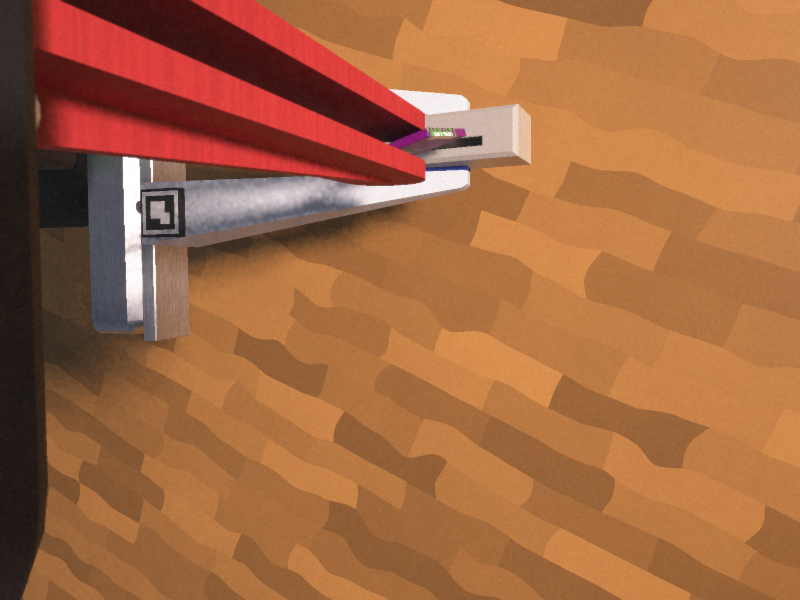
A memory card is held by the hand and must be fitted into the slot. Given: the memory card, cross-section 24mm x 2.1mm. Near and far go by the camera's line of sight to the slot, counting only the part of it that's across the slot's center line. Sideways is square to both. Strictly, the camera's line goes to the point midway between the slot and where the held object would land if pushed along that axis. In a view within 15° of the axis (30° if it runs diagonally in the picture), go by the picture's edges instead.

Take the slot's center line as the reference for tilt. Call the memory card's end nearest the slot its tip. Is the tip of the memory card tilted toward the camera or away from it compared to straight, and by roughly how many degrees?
Away from the camera, 7.6°
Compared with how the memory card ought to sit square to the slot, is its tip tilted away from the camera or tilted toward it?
Away from the camera
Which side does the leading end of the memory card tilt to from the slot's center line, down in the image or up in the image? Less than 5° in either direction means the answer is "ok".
Up
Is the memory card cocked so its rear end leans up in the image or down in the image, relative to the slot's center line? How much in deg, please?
Down, 8.6°
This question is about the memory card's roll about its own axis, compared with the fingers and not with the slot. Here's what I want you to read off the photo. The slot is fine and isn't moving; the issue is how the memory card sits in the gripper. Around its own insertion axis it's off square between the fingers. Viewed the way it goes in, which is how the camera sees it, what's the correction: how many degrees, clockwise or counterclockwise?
15.2 degrees clockwise
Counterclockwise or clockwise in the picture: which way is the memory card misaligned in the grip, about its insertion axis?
counterclockwise
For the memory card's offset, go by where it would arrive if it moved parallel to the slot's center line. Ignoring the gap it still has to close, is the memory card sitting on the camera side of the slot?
Yes
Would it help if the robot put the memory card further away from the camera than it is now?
Yes
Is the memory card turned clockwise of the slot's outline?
No.
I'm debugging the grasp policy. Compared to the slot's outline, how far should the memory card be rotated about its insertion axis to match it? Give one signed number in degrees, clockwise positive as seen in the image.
15.0°
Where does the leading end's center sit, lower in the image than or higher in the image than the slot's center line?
Lower
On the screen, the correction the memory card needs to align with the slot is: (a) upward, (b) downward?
(a) upward
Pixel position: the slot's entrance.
[442, 144]
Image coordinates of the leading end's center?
[427, 147]
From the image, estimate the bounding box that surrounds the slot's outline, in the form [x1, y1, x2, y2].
[406, 135, 481, 152]
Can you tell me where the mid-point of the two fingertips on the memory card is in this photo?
[399, 155]
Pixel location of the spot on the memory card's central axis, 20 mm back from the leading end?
[402, 148]
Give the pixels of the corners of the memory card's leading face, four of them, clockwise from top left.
[390, 157], [464, 128], [466, 135], [392, 164]
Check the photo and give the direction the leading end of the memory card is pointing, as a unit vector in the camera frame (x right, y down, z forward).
[0.38, -0.24, 0.90]
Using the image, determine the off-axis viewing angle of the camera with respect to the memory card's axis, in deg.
19.1°
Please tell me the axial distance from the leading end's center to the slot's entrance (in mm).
12.9 mm
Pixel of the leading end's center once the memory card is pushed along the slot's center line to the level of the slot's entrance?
[443, 154]
